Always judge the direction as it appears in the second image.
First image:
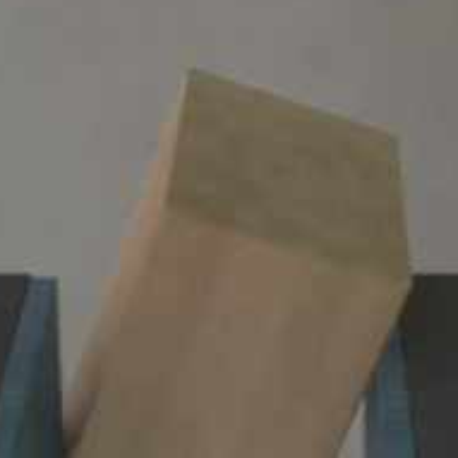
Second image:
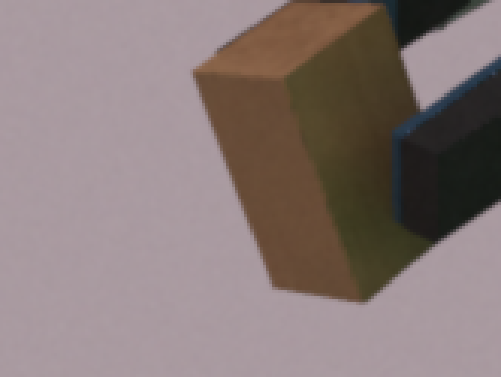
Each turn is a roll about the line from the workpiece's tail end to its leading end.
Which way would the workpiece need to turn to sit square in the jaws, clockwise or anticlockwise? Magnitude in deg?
clockwise, 20 degrees
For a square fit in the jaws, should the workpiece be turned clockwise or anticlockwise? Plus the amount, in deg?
clockwise, 20 degrees
